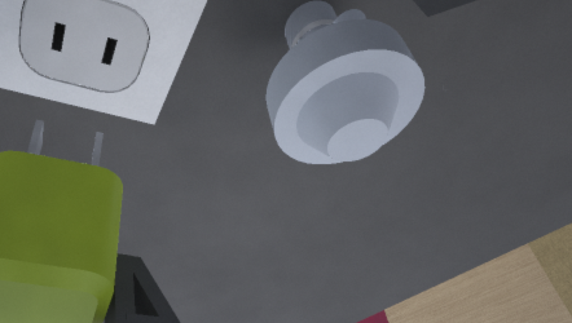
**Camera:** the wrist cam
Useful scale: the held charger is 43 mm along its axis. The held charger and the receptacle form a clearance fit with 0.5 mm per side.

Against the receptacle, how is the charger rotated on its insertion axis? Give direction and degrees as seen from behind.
Anticlockwise 5°

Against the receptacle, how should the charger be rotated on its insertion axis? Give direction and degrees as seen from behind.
Clockwise 5°

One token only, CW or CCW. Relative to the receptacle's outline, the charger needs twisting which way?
CW

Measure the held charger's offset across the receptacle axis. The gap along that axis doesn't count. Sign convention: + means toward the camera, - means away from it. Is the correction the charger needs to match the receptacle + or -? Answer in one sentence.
The correction is +.

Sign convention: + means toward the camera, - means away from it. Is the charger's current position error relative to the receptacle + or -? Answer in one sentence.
The error is -.

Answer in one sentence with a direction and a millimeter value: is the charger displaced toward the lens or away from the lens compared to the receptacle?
It is displaced 4.1 mm away from the lens.

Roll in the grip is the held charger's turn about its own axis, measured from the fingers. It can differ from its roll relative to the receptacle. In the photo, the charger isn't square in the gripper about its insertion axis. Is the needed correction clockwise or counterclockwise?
Clockwise

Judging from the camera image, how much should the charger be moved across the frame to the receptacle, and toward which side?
1.2 mm toward the right

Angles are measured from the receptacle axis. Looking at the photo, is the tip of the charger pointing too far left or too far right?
It's pointing too far right.

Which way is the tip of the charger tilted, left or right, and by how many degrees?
Right, 4 degrees

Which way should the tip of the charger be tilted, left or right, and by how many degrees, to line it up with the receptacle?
Left, 4 degrees
